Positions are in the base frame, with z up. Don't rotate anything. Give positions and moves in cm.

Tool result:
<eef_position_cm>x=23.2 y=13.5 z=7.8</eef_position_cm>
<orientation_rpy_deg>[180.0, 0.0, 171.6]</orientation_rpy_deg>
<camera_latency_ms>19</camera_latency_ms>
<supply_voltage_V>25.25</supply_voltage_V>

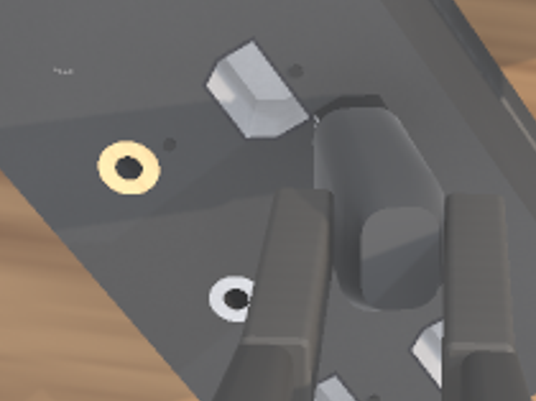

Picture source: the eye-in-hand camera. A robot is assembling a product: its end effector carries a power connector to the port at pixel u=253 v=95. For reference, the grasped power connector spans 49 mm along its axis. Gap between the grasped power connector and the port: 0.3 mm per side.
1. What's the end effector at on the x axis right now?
23.2
